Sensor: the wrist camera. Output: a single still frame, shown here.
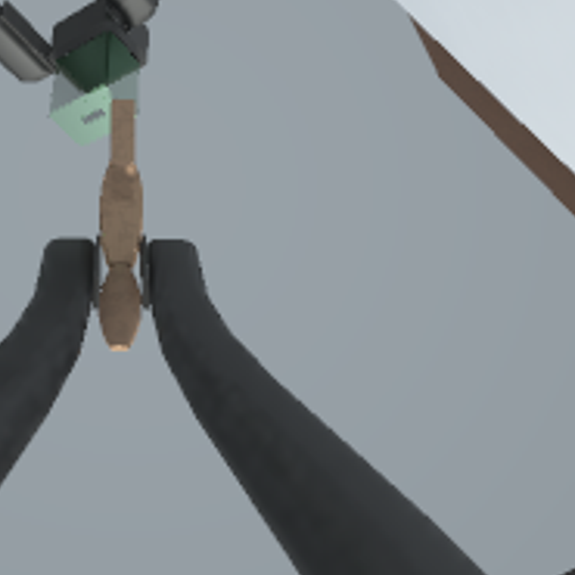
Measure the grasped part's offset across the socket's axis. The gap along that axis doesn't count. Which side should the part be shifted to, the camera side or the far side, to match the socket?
The far side, 4 mm.
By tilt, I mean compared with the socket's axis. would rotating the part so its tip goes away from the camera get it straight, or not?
yes
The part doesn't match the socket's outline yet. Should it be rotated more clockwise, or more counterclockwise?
It should be rotated more counterclockwise.
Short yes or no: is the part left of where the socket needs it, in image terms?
No
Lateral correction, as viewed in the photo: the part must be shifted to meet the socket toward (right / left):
Left
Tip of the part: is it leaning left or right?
Left.
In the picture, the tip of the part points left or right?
left
